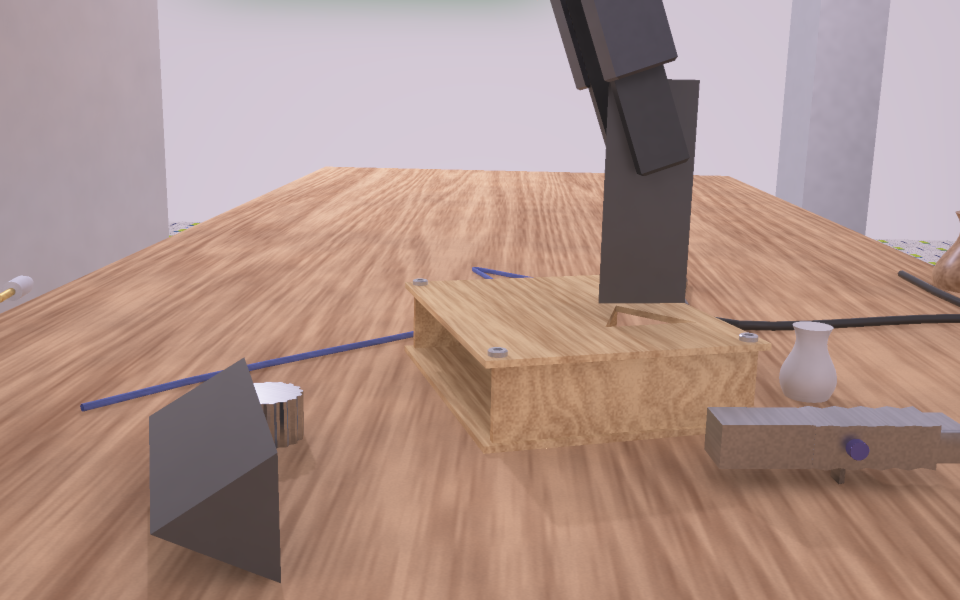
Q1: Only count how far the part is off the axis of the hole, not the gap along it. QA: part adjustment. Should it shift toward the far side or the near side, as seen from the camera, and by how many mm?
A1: Near side, 5.4 mm
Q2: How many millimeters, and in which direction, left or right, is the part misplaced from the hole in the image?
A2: 1.8 mm, left
